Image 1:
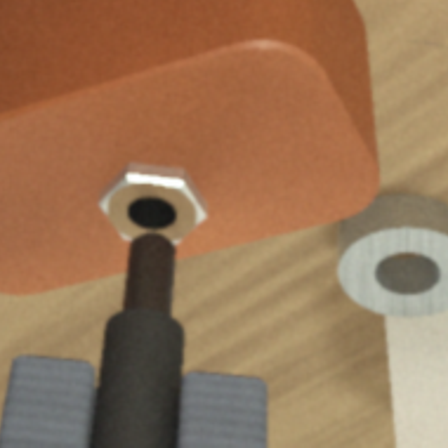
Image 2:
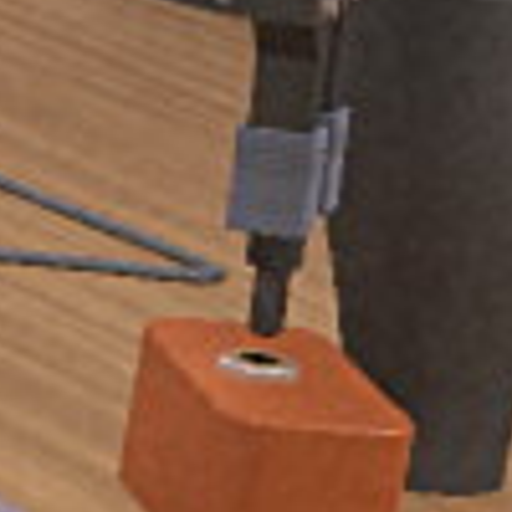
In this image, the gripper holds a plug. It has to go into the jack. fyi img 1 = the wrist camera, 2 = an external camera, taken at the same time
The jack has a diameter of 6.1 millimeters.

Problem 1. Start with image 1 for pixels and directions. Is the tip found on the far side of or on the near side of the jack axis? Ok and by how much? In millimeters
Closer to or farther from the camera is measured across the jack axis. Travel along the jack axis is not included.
near side, 0.2 mm
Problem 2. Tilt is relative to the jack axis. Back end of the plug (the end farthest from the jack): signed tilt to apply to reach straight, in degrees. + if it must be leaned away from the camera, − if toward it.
-3°
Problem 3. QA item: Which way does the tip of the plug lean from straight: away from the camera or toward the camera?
The tip leans 3° toward the camera.
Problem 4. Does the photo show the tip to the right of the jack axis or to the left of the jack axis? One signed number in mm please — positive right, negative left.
0.5
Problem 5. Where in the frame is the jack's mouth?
(152, 213)
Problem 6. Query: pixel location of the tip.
(153, 242)
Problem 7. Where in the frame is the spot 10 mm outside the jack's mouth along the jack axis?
(143, 286)
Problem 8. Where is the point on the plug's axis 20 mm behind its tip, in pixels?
(136, 415)
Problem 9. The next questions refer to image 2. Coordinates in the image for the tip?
(265, 333)
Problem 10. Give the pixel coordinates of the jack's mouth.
(259, 359)
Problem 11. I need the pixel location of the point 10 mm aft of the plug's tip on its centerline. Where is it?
(273, 270)
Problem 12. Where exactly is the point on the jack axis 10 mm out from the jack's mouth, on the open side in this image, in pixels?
(271, 296)
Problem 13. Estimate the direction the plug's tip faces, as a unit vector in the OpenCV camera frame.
[-0.05, 0.93, 0.38]
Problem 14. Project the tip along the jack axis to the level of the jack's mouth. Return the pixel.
(260, 360)
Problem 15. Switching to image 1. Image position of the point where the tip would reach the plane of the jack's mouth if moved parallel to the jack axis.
(156, 212)
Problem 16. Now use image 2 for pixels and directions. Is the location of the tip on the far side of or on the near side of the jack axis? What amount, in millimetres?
near side, 0.6 mm
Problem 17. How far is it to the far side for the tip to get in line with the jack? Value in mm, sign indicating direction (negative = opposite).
0.6
